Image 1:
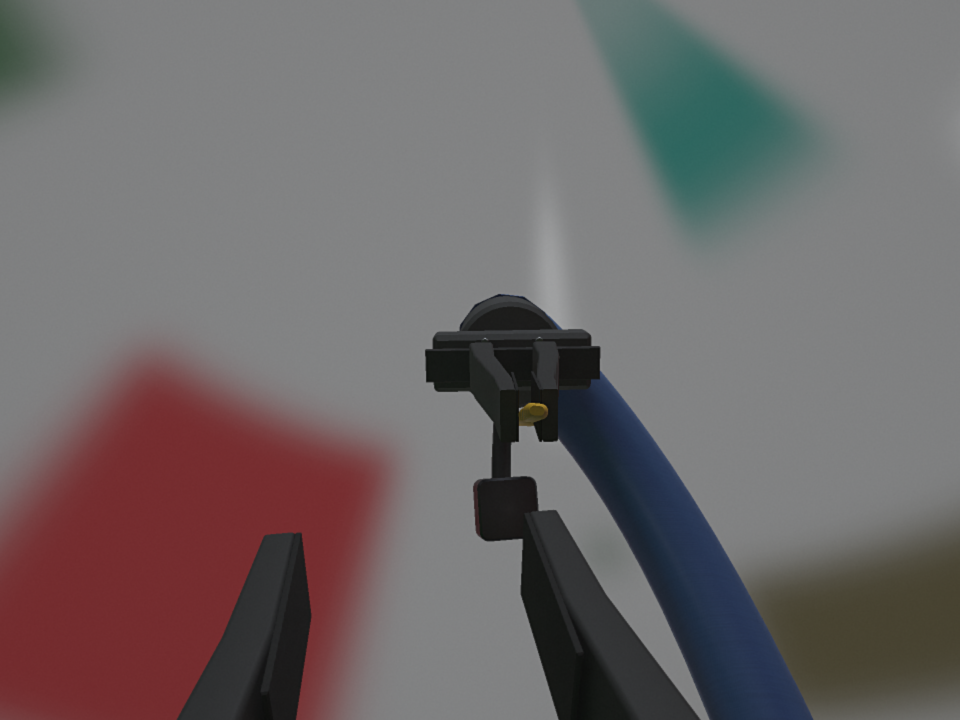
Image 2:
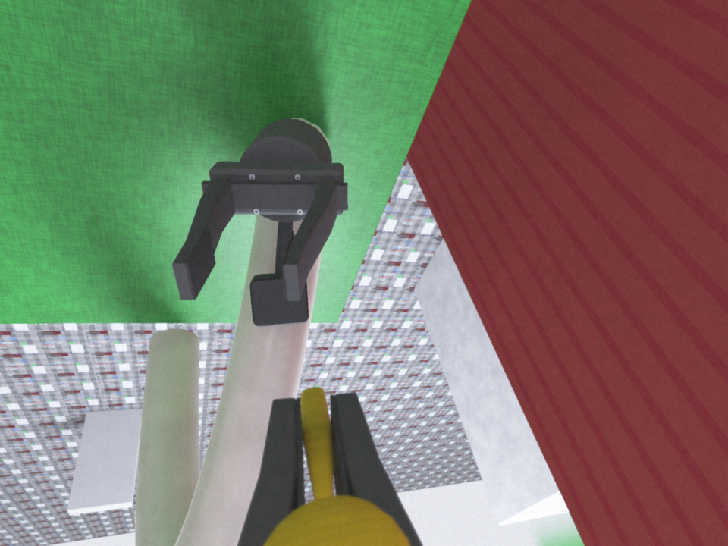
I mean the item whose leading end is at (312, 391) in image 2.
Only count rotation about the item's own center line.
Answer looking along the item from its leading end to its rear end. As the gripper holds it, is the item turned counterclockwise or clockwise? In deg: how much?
Clockwise, 6.5 degrees

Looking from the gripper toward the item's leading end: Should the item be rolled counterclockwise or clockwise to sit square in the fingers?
Clockwise

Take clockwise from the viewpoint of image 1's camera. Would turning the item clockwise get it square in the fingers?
No

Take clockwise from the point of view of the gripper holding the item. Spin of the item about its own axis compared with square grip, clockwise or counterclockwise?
Counterclockwise

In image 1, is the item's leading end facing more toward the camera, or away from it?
Toward
